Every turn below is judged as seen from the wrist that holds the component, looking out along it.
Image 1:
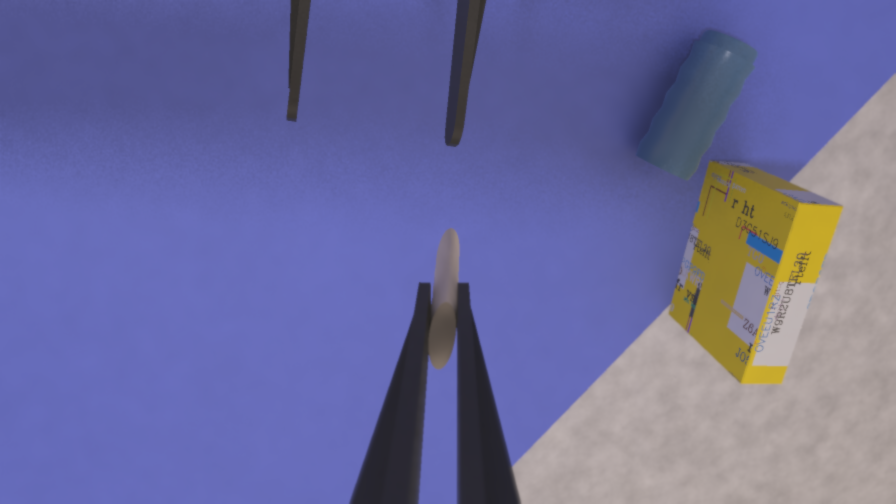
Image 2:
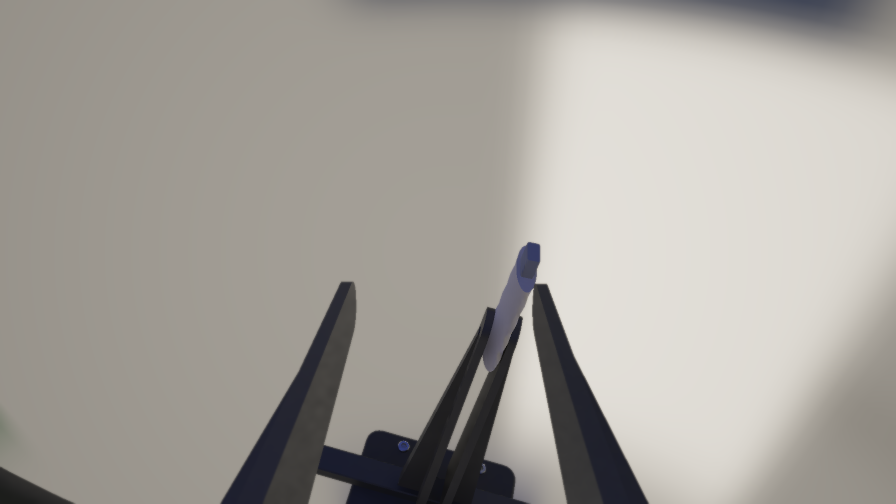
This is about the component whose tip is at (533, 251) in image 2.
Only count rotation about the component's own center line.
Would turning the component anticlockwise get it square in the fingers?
Yes
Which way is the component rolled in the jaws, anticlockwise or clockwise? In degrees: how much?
Clockwise, 6.5 deg
